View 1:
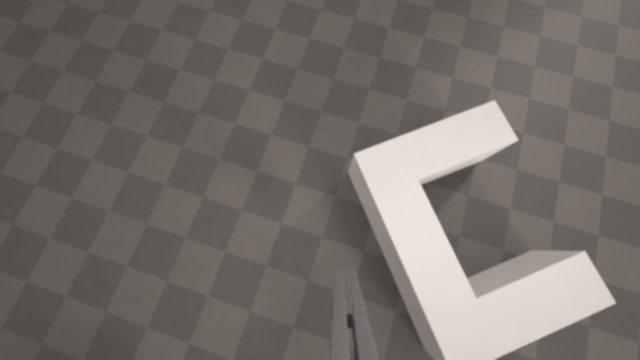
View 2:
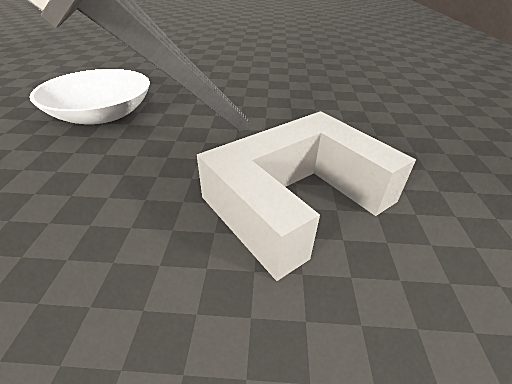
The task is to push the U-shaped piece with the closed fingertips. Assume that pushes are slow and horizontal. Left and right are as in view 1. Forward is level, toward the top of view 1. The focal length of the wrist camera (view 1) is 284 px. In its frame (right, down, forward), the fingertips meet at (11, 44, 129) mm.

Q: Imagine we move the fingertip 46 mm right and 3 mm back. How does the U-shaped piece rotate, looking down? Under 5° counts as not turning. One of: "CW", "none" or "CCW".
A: CCW

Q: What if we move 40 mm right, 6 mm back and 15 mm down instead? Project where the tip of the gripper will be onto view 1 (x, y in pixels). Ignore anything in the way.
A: (423, 285)

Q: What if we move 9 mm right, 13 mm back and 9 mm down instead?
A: (363, 302)

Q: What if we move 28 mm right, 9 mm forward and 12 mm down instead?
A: (397, 255)
